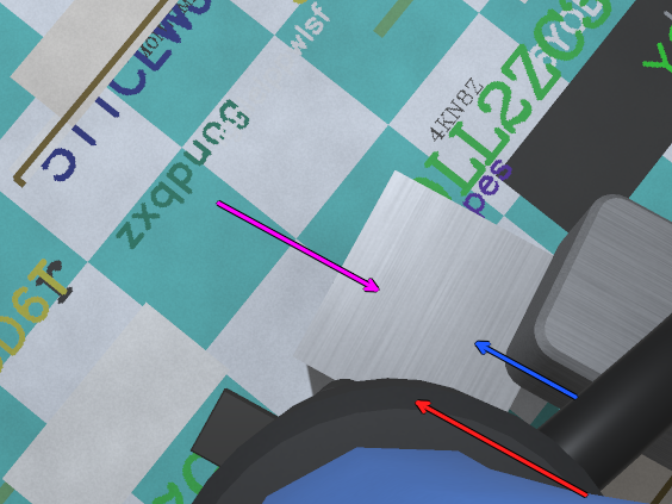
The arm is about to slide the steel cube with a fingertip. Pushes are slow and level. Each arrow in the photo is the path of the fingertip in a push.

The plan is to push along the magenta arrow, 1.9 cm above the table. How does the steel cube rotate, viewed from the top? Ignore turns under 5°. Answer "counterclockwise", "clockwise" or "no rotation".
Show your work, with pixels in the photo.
The push goes from (218, 203) to (376, 289).
In the photo, it goes mostly right.
The center of mass is at (431, 317).
The push's line passes through the center of mass.
Pushing right, through the center of mass, slides it with almost no turn.
Answer: no rotation
